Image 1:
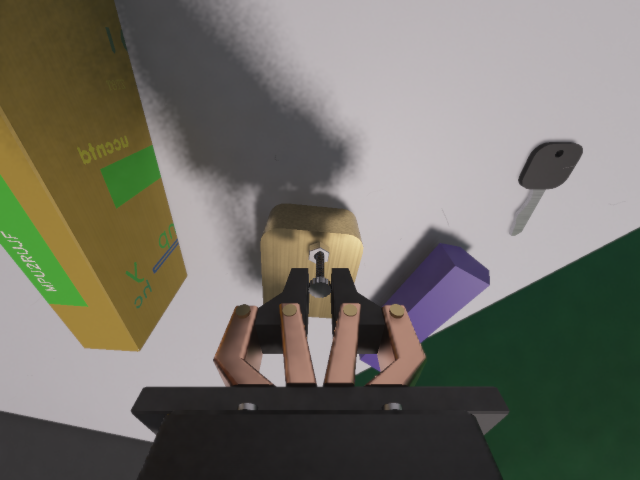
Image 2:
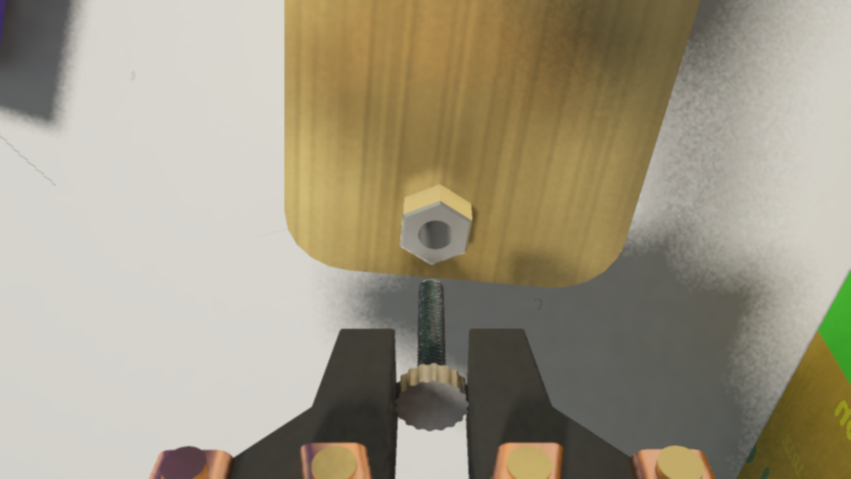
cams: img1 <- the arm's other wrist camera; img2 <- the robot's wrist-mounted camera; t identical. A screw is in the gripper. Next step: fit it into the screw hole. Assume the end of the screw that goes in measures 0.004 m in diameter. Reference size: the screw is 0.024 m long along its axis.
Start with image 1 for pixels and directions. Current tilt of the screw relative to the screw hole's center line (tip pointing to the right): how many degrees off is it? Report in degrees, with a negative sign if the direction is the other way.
0
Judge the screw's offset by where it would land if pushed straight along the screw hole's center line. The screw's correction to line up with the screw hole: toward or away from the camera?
Away
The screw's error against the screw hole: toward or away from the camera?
Toward
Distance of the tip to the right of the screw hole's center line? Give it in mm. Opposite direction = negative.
0.7
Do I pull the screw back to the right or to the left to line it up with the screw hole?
left
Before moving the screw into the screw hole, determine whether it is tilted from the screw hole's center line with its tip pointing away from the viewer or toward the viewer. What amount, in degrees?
away, 1 degree
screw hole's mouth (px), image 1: (318, 256)
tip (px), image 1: (320, 254)
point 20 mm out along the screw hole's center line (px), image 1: (318, 284)
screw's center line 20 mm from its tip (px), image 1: (320, 283)
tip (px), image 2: (431, 288)
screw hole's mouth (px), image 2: (435, 235)
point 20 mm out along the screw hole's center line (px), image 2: (436, 320)
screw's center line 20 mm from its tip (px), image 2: (431, 384)
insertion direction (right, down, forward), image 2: [0.00, -0.58, 0.82]
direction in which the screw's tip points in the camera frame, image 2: [-0.01, -0.59, 0.81]
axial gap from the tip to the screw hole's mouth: 5.4 mm
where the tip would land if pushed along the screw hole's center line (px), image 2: (431, 266)
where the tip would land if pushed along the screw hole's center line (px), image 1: (320, 247)
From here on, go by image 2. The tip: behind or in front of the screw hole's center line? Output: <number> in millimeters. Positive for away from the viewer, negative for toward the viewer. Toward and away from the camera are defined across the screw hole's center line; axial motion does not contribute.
6.2
